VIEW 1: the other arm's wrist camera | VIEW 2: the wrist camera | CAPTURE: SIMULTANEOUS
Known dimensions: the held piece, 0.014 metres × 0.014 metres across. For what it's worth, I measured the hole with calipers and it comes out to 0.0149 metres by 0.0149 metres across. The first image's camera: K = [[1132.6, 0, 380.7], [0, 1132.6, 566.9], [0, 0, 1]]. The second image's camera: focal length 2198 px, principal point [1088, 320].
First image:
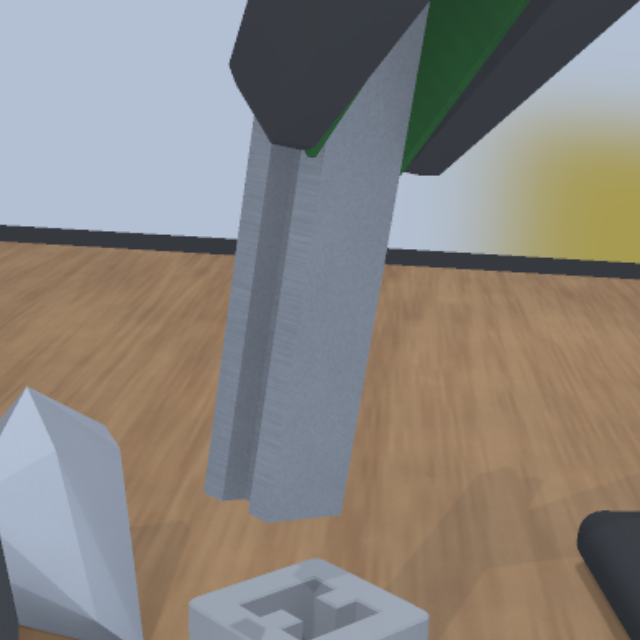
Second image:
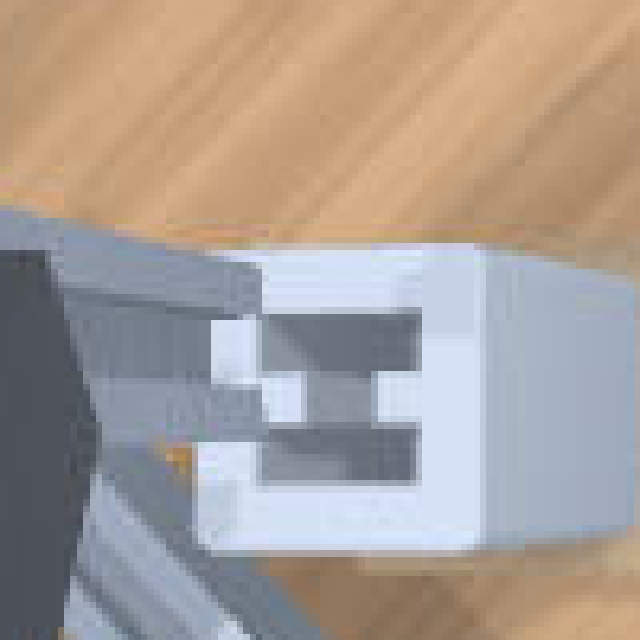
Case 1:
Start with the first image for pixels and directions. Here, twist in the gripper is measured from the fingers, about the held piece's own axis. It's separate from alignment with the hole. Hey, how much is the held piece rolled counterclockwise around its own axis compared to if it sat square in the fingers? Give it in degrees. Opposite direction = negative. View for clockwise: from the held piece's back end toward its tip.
1
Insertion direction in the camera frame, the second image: [0.15, 0.06, 0.99]
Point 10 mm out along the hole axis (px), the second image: [276, 395]
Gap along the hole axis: 16.9 mm
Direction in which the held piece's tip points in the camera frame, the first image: [-0.18, 0.94, 0.31]
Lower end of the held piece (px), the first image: [272, 503]

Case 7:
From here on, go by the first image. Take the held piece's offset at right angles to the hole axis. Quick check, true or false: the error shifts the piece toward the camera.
True

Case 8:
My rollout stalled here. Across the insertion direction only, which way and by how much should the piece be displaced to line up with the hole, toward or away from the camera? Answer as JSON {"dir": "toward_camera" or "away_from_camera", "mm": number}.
{"dir": "away_from_camera", "mm": 0.9}

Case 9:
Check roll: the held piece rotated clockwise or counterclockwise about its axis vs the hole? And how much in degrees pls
Counterclockwise, 1 degree
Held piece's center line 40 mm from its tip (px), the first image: [316, 214]
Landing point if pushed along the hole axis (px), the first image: [270, 608]

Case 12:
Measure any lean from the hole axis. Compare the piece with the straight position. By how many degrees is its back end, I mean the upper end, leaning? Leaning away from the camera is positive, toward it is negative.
+6°
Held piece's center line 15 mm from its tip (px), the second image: [93, 347]
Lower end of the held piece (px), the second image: [175, 355]
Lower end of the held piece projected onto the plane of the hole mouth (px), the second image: [284, 363]
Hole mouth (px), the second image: [336, 398]
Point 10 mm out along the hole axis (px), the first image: [311, 546]
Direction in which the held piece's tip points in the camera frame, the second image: [-0.01, 0.06, 1.00]
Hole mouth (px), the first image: [309, 607]
